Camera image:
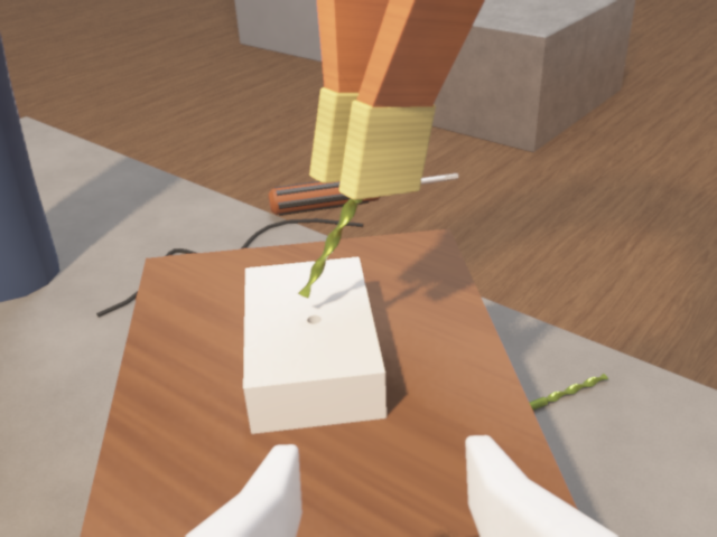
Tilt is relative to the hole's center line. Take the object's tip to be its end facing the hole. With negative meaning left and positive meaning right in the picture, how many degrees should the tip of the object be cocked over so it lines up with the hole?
31°
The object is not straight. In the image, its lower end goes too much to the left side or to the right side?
left
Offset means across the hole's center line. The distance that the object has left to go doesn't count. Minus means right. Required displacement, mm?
-2.8 mm
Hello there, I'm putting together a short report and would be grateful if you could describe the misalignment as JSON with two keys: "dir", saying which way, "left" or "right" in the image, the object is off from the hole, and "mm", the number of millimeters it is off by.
{"dir": "left", "mm": 2.8}
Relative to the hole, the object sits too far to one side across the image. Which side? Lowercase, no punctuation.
left
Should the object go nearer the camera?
Yes
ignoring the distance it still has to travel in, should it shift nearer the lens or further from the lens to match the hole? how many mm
nearer the lens, 2.2 mm
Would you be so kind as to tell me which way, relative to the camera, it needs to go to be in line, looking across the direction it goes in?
Toward the camera
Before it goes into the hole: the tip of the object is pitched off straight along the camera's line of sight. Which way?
Toward the lens
